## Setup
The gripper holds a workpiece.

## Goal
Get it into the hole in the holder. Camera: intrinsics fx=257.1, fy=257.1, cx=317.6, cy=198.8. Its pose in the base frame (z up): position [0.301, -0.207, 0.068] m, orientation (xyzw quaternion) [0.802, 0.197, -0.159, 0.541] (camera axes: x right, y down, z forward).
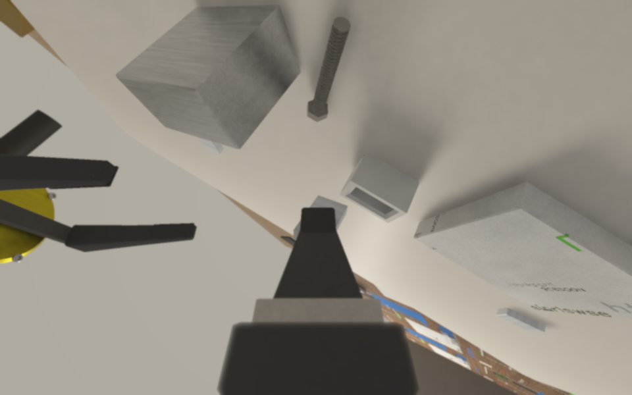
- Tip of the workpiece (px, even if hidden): [332, 203]
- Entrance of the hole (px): [370, 203]
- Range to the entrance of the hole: 11.8 cm
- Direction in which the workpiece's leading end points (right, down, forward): [0.42, -0.59, 0.69]
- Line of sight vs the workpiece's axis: 45.6°
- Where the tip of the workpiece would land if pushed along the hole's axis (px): [340, 189]
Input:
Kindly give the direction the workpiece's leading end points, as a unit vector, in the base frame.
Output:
[0.04, -0.38, -0.92]
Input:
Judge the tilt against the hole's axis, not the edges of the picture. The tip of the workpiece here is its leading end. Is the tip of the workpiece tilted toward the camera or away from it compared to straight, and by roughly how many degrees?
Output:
Away from the camera, 22.5°
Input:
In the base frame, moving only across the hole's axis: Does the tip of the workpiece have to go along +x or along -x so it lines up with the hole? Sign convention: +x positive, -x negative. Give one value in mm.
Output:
14.8
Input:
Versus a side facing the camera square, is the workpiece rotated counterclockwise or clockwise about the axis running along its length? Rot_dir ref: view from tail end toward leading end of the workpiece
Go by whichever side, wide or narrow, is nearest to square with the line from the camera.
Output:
Counterclockwise
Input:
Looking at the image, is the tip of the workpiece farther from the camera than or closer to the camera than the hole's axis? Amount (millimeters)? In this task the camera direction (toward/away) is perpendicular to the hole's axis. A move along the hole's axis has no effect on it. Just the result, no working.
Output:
1.3 mm farther
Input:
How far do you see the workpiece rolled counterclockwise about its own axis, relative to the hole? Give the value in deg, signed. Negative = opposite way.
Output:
18.5
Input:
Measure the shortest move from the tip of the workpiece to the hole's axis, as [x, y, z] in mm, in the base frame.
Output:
[14.8, 2.6, 0.0]
